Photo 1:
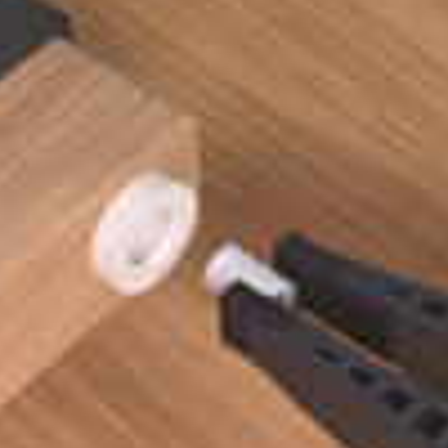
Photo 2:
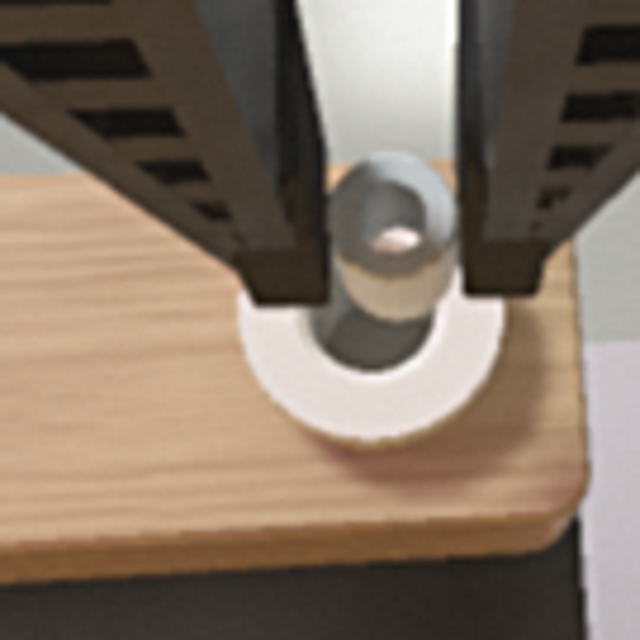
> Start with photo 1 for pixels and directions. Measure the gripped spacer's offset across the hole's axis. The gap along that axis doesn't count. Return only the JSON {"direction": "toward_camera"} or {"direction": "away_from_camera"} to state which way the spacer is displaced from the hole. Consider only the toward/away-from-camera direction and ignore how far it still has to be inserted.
{"direction": "away_from_camera"}

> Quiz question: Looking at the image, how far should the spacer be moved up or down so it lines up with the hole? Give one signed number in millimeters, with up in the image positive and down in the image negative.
-3.1 mm
